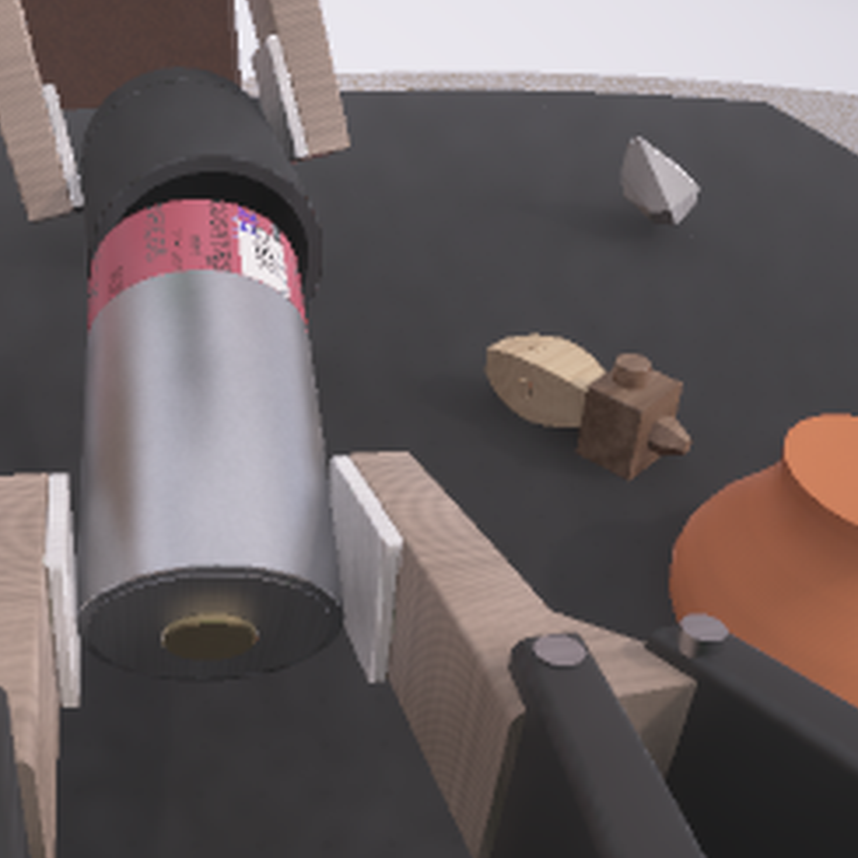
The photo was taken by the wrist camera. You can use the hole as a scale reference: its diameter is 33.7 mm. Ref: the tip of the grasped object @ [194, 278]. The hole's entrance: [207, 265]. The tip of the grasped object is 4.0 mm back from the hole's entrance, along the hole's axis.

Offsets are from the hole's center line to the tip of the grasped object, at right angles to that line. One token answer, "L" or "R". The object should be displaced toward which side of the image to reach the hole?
R
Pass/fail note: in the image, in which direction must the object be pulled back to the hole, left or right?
Right
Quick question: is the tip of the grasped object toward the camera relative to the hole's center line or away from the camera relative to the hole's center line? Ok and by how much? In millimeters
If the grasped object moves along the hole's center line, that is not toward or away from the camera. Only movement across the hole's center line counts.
Toward, 1 mm
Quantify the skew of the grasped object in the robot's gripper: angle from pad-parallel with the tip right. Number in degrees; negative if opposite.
4
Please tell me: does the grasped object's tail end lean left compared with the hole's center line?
Yes
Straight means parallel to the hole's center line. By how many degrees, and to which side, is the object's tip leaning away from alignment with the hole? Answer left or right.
7 degrees, right
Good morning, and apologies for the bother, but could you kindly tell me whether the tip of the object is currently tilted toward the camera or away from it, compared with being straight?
Toward
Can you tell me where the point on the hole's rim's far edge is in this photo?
[227, 347]
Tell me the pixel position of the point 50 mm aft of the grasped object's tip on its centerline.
[206, 554]
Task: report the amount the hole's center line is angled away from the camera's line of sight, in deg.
30°
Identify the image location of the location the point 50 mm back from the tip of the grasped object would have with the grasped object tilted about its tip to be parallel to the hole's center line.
[243, 492]
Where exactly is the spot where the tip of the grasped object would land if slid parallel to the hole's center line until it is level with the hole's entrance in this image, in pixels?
[191, 265]
